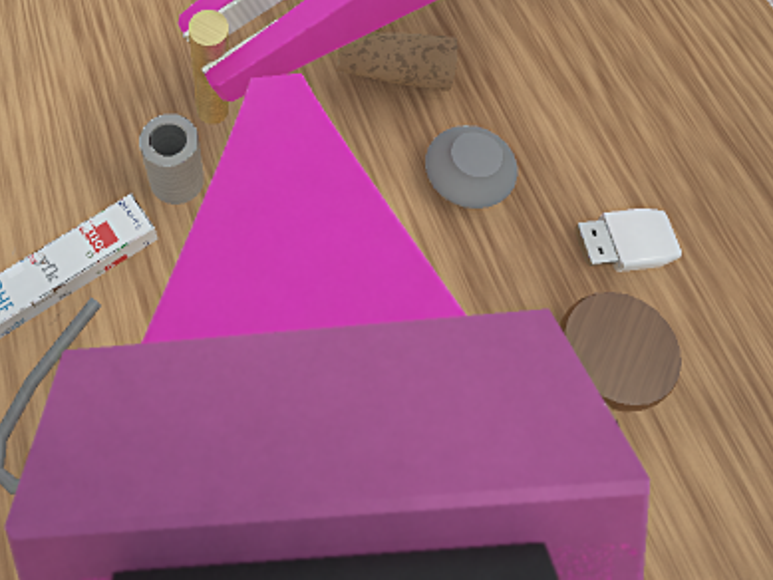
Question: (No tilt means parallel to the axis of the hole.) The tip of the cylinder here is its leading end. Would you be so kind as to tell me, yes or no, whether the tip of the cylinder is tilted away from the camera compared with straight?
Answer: Yes
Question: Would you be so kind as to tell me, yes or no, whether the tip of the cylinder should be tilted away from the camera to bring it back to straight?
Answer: No
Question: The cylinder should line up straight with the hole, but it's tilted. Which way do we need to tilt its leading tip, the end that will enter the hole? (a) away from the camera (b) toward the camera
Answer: b
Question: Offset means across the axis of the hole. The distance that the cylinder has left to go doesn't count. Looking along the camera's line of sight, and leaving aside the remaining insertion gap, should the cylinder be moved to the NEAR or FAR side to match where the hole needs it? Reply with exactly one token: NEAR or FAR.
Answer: FAR
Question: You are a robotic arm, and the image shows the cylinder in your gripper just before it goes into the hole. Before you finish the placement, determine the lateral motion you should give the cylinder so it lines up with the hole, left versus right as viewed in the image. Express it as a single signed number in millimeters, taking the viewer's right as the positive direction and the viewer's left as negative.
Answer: -15 mm
